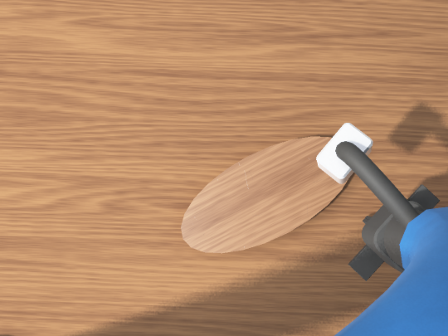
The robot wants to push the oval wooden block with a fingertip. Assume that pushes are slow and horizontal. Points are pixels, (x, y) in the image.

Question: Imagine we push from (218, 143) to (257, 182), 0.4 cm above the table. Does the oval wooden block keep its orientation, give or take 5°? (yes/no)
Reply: yes
